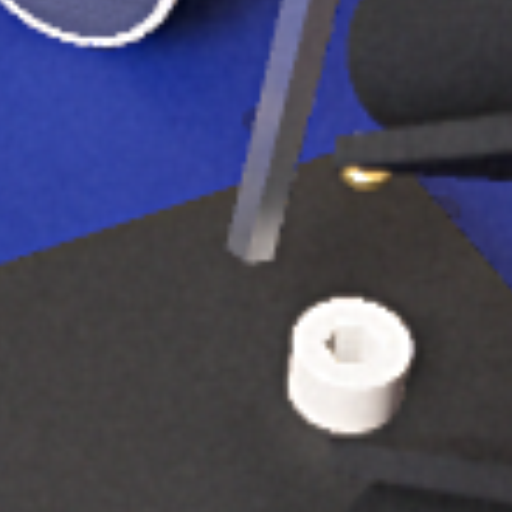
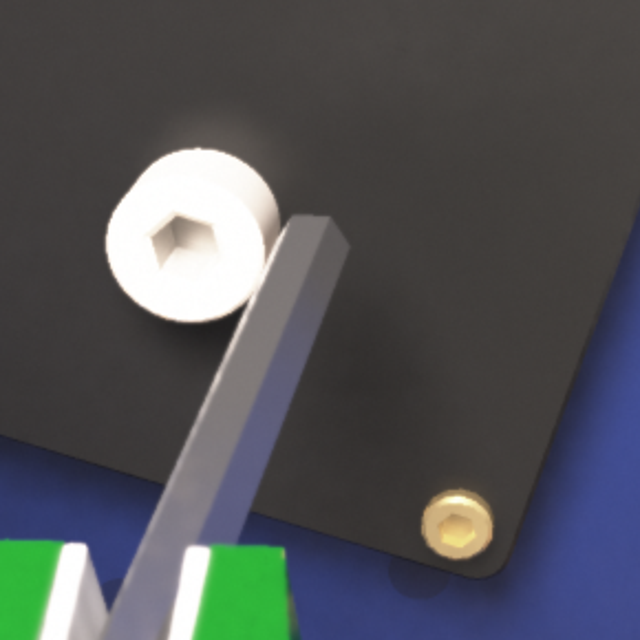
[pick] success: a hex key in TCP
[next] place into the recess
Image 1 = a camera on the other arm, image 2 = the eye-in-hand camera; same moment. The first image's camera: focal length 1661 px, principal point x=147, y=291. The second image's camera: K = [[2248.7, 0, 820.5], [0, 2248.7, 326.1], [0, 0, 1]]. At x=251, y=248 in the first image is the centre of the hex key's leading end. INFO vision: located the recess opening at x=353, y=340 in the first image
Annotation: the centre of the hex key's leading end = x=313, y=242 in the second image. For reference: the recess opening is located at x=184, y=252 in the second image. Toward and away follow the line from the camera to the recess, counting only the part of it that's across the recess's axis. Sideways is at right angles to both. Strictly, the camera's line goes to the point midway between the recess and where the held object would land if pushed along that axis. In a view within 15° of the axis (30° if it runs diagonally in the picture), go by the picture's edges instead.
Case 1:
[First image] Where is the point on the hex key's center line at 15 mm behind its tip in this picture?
x=278, y=135
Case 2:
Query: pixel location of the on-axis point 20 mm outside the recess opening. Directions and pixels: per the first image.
x=374, y=205
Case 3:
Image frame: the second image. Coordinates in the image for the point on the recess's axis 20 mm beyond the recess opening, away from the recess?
x=126, y=345
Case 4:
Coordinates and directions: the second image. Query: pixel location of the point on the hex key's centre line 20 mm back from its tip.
x=259, y=374
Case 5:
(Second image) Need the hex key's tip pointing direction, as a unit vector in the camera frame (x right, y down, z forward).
[-0.01, -0.49, 0.87]
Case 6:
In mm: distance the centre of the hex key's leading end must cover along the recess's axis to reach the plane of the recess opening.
8.1 mm
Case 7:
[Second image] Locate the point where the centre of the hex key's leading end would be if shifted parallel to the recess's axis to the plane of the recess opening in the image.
x=330, y=208
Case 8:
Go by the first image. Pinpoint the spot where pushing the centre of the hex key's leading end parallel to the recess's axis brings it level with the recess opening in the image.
x=247, y=300
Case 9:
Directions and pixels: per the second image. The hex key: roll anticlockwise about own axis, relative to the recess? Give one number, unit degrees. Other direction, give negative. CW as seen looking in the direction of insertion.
+18
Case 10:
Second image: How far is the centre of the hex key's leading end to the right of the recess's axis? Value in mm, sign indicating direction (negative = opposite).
+8.3
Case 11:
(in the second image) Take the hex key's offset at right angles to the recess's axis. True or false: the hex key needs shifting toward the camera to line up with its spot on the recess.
False
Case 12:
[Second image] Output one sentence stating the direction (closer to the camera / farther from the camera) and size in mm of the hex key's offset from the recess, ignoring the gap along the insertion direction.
The hex key is 9.2 mm closer to the camera.
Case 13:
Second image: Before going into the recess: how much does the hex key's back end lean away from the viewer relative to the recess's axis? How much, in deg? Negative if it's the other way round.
+8
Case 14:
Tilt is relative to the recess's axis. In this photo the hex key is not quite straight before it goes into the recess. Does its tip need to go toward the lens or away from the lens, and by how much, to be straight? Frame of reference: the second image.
Away from the lens, 8°
